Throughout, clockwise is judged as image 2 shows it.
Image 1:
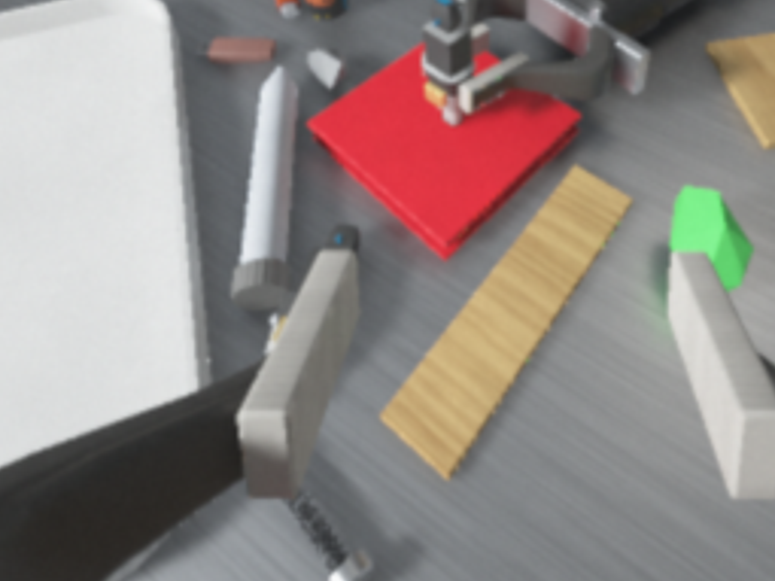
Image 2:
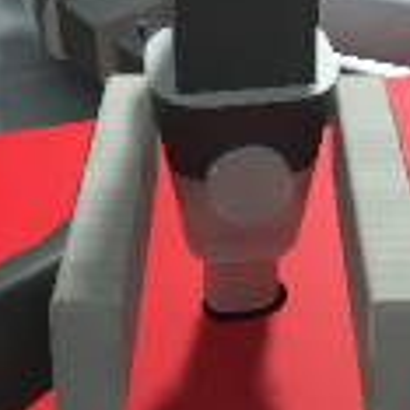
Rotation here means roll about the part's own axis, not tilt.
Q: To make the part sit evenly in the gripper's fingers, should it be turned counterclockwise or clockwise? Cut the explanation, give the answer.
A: Clockwise
